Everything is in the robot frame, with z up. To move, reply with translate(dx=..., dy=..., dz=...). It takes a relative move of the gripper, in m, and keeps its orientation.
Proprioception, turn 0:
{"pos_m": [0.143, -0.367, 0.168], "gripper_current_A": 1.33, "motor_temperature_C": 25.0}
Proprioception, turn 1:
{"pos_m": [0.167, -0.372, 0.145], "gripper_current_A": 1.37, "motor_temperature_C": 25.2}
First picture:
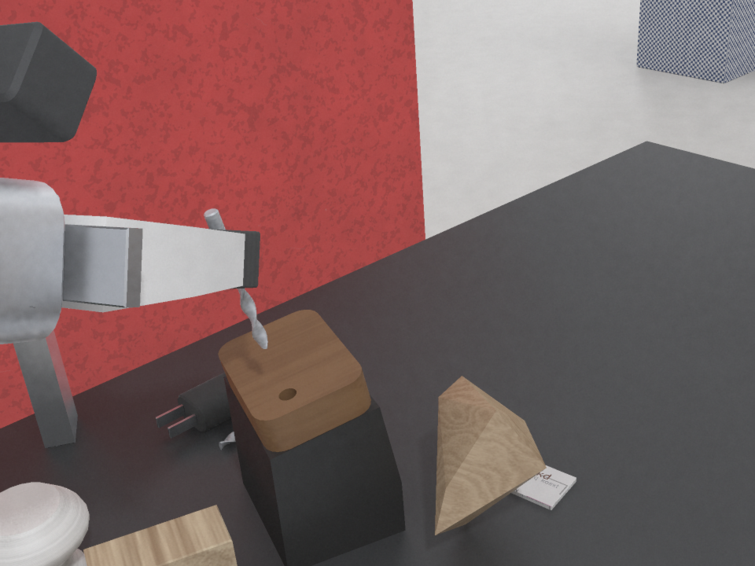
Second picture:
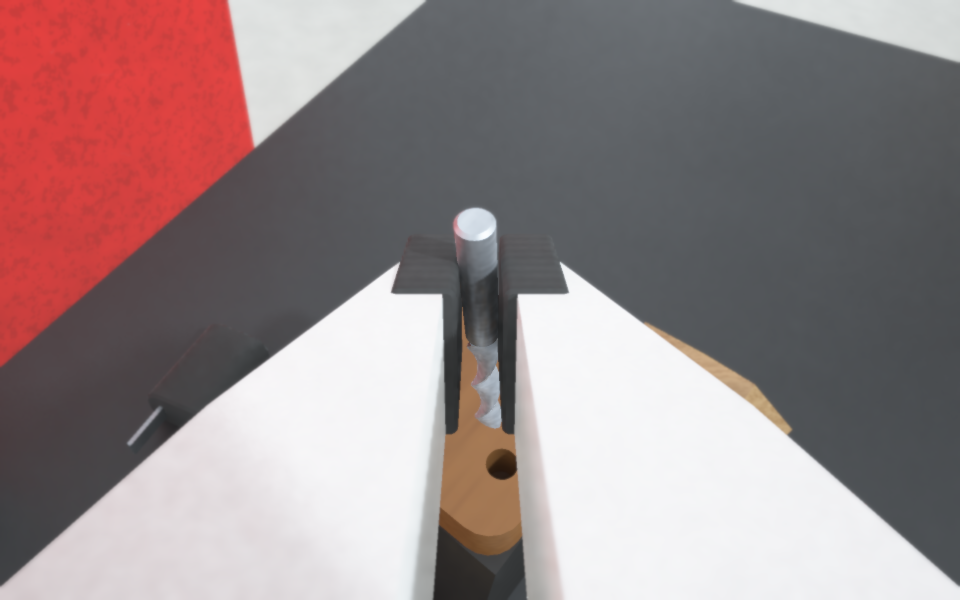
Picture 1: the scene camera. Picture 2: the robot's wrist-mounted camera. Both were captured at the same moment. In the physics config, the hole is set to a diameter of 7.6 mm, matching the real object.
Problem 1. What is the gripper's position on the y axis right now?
-0.372 m
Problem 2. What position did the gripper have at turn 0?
[0.143, -0.367, 0.168]
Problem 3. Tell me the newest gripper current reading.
1.37 A
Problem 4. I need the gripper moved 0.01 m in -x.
translate(dx=-0.010, dy=0.000, dz=0.000)
